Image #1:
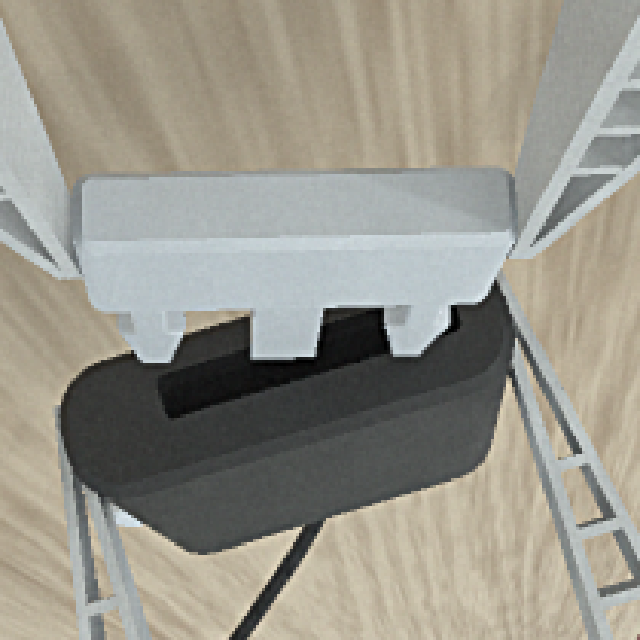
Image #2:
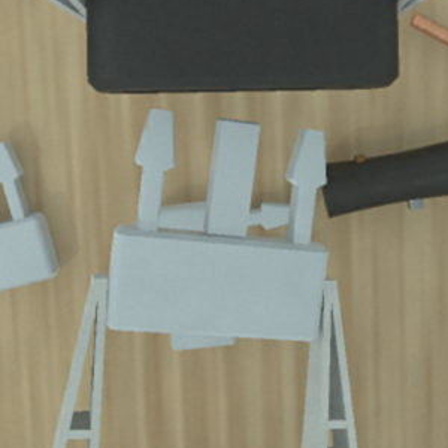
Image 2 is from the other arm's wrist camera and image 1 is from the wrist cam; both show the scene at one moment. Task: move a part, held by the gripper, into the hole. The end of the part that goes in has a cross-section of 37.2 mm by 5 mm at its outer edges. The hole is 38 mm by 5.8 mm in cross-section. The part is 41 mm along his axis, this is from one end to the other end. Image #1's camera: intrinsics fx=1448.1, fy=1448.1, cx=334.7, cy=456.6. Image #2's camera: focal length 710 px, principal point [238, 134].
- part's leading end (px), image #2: [238, 120]
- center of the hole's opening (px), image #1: [308, 353]
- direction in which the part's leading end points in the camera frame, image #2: [0.13, -0.99, 0.00]
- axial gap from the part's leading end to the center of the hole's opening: 6 mm
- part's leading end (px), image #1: [281, 338]
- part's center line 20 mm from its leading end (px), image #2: [225, 224]
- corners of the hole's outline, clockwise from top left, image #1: [154, 376], [449, 285], [463, 329], [166, 421]

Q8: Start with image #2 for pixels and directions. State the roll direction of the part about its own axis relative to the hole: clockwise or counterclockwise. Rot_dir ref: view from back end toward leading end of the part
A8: clockwise

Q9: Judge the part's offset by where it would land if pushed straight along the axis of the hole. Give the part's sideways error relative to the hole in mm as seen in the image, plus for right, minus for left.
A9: +3 mm

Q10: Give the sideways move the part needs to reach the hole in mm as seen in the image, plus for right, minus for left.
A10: -3 mm

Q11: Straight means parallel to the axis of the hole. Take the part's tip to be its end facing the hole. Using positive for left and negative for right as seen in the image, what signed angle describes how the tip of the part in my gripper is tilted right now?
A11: -8°

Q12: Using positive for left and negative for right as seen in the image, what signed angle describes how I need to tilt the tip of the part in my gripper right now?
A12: 8°
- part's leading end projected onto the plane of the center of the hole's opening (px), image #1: [286, 350]
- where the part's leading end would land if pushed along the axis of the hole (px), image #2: [237, 90]
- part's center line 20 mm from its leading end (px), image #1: [288, 281]
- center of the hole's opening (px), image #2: [224, 90]

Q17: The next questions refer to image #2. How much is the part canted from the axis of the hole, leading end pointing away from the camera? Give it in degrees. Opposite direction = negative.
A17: -1
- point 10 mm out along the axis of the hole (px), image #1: [301, 332]
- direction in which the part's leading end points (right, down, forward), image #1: [-0.07, 0.22, 0.97]

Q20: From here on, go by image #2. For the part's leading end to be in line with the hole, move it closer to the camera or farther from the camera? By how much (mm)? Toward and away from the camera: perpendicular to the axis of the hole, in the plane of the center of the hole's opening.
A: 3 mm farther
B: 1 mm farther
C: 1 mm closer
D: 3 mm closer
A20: C

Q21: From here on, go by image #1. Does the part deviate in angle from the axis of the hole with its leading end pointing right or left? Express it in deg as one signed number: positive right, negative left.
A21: -8

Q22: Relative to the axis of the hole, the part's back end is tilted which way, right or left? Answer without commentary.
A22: right
